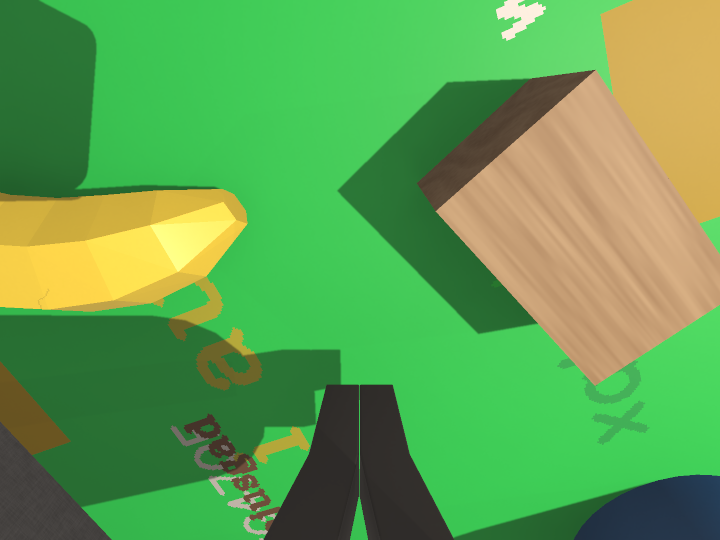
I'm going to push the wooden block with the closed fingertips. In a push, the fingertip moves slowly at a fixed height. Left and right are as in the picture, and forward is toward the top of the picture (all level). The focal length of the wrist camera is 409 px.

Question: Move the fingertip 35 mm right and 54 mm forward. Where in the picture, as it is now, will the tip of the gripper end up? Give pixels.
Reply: (515, 213)

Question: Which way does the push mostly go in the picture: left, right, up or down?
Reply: up

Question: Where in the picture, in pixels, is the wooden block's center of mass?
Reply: (562, 230)

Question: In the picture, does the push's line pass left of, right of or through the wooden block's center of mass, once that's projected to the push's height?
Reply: Left of it

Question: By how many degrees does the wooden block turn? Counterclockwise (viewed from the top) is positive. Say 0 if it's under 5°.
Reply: -32
